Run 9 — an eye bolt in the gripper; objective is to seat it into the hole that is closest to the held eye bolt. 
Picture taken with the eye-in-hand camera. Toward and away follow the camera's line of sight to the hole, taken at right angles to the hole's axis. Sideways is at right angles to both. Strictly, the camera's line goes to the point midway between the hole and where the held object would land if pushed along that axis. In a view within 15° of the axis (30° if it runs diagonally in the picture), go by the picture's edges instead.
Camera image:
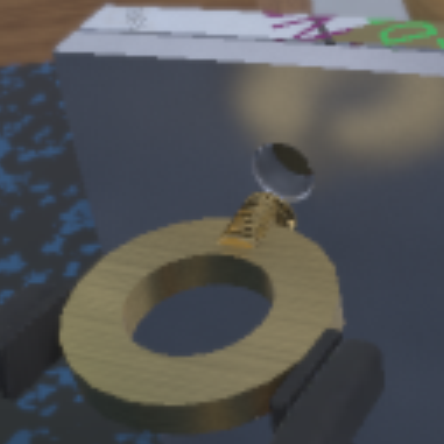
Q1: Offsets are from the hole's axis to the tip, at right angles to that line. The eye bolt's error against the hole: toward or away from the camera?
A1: Away
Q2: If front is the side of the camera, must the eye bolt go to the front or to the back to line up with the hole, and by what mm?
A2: To the front, 3 mm.
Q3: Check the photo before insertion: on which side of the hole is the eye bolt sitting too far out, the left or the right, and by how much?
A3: The right, 2 mm
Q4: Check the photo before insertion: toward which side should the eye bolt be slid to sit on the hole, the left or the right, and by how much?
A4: The left, 2 mm
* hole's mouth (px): [283, 172]
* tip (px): [271, 215]
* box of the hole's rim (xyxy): [254, 144, 311, 199]
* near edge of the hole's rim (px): [297, 152]
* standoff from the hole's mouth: 5 mm
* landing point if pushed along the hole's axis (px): [286, 193]
